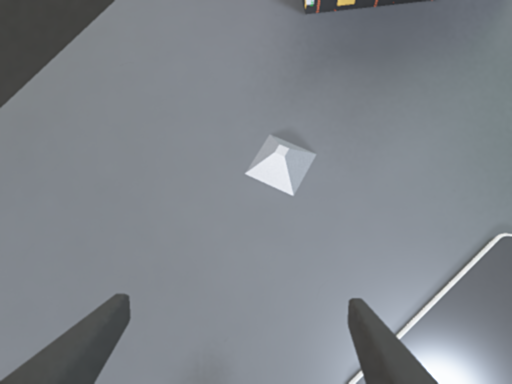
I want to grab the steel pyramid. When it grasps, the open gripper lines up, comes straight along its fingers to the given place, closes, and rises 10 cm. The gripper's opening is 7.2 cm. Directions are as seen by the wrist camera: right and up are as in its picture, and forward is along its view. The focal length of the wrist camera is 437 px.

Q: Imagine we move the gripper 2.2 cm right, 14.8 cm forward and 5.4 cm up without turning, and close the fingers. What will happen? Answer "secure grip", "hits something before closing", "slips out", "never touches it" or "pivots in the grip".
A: never touches it

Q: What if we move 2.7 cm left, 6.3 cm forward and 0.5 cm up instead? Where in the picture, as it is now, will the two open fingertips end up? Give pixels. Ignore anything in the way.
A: (112, 261) and (263, 263)

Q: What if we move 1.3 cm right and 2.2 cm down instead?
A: (169, 371) and (387, 377)

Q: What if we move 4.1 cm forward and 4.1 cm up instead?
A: (157, 184) and (327, 186)

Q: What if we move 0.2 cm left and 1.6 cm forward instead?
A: (138, 295) and (334, 299)
